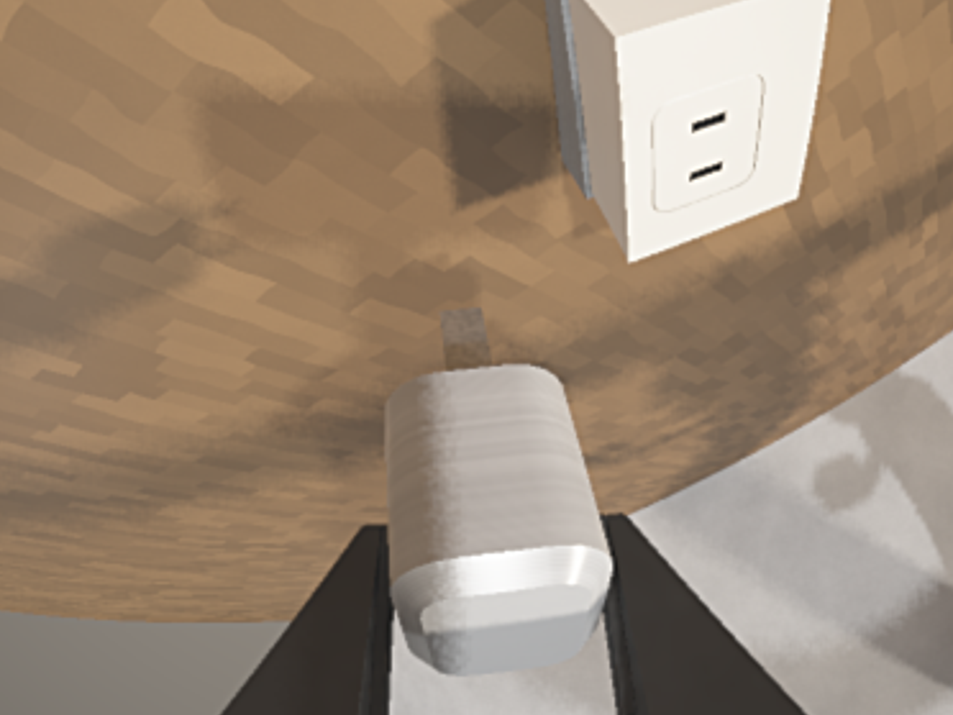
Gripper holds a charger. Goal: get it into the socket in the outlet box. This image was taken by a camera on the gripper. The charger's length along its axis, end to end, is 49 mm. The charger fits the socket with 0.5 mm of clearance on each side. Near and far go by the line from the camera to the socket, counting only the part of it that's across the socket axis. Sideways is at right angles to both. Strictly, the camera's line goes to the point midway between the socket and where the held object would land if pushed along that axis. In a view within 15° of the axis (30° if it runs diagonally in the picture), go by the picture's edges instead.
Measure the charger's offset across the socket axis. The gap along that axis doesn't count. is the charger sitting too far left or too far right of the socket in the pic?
too far left

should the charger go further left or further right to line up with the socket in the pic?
further right

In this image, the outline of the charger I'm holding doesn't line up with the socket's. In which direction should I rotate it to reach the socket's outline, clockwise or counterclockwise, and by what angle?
Counterclockwise, 11°.

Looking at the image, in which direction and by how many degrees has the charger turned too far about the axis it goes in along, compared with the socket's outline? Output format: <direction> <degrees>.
clockwise 11

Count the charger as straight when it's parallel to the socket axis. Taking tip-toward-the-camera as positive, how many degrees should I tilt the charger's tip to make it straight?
15 degrees

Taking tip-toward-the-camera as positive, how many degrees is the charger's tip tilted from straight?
-15 degrees

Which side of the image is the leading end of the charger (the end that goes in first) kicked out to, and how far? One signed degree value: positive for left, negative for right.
-2°
